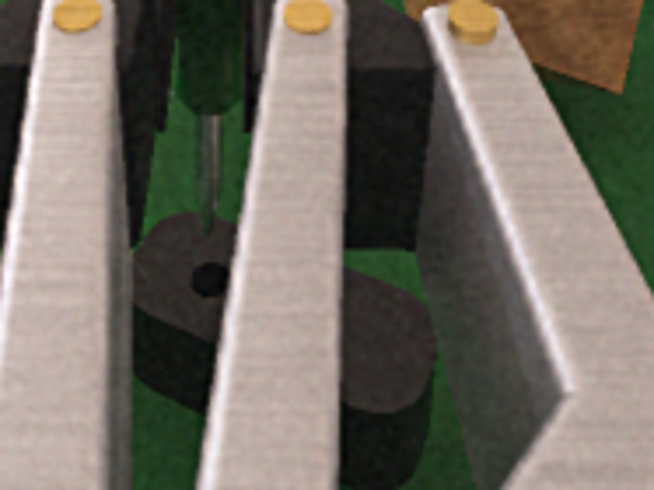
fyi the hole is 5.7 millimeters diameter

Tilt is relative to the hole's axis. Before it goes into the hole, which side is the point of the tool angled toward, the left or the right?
It's angled toward the left.
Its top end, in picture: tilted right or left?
right
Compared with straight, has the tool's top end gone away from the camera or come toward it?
Away
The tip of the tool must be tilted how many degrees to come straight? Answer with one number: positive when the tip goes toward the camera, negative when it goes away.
-23°
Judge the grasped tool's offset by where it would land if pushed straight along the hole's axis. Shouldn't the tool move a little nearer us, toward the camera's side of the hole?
No
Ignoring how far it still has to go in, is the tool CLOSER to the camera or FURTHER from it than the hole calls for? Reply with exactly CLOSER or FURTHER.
CLOSER
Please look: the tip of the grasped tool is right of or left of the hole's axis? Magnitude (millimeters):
left, 0.4 mm
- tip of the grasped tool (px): [207, 234]
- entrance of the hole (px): [210, 279]
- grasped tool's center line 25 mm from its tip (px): [210, 42]
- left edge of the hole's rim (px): [190, 280]
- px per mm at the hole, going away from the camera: 6.2
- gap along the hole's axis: 11.2 mm
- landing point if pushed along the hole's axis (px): [208, 297]
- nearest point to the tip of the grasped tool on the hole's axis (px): [209, 217]
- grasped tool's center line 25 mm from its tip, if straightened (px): [204, 78]
